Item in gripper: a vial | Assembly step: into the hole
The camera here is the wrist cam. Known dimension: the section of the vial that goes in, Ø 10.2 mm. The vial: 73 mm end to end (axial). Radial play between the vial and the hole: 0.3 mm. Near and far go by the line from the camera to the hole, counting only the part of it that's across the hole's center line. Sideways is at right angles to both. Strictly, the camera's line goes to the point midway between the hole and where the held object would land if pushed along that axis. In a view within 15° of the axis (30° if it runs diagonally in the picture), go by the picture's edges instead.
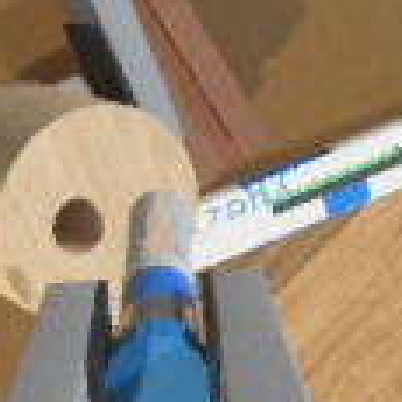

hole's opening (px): (79, 226)
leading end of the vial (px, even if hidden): (159, 217)
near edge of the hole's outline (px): (55, 216)
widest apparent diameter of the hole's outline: 59 px
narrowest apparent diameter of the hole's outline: 51 px
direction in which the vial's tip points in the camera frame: [-0.02, -0.18, 0.98]
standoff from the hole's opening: 25 mm
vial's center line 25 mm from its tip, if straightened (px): (241, 249)
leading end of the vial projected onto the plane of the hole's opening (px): (91, 191)
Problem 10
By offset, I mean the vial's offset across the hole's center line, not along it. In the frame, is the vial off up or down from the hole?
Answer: up
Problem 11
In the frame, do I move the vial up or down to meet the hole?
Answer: down
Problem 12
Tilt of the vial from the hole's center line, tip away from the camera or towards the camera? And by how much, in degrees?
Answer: 27 degrees away
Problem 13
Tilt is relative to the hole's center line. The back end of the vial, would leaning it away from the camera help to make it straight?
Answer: Yes
